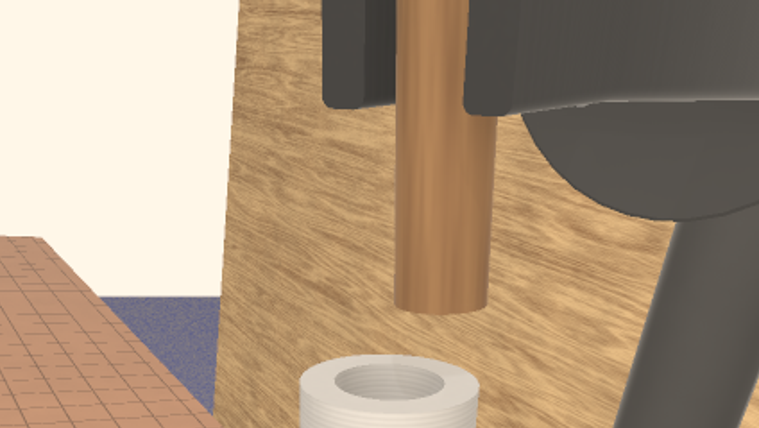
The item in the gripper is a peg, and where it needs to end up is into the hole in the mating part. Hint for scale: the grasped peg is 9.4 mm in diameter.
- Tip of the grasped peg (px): [440, 303]
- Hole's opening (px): [389, 381]
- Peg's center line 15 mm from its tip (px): [445, 142]
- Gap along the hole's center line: 8 mm
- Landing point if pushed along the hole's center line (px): [435, 377]

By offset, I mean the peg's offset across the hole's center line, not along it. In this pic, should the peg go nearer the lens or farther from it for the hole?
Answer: Nearer

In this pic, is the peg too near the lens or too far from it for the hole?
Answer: Too far

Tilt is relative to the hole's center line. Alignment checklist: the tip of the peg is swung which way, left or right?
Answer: right

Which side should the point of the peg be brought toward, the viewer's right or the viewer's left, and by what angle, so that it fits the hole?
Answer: The viewer's left, 2°
